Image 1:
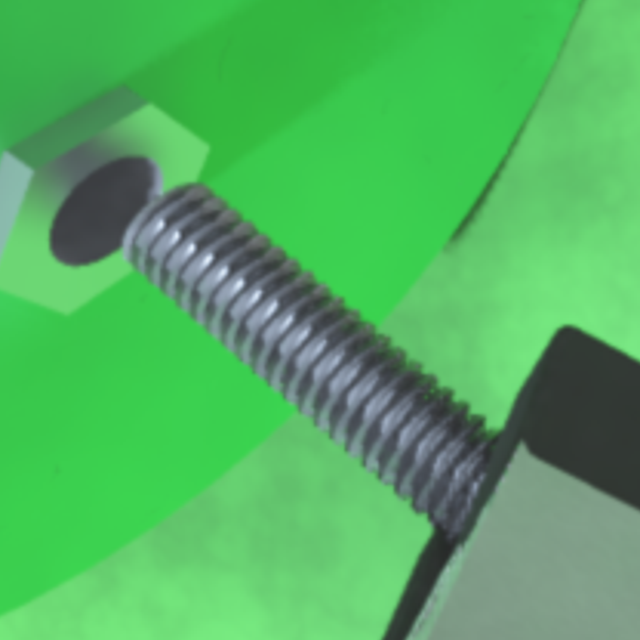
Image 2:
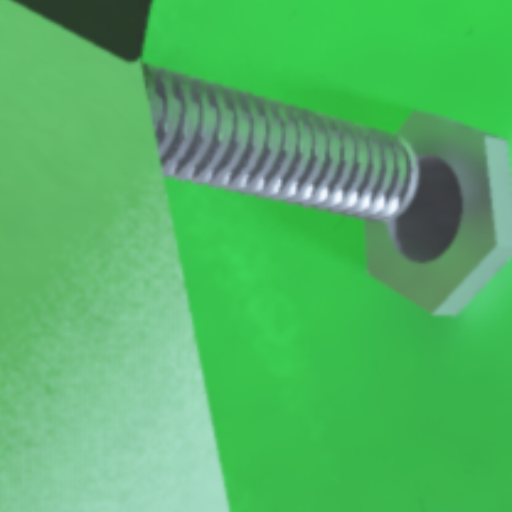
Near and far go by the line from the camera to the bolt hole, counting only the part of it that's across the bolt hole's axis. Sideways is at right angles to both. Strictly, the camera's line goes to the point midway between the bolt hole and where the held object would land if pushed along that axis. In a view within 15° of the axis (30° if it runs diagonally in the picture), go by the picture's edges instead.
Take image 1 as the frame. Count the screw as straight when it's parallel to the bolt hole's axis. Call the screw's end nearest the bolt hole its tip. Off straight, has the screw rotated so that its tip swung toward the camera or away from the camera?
Toward the camera
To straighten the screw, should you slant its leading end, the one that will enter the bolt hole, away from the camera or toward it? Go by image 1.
away
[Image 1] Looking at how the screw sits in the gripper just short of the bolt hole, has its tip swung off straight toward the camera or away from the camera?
Its tip has swung 3° toward the camera.
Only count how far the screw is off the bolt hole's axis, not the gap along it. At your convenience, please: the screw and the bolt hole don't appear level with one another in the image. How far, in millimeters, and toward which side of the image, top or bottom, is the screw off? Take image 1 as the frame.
Toward the top, 2 mm
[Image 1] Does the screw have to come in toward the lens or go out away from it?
in
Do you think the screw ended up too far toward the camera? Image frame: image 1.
No
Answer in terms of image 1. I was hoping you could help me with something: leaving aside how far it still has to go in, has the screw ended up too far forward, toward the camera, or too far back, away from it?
back
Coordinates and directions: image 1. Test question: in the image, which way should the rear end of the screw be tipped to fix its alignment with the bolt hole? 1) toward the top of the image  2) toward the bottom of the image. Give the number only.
1
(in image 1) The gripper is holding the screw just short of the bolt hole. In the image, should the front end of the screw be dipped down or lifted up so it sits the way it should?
down
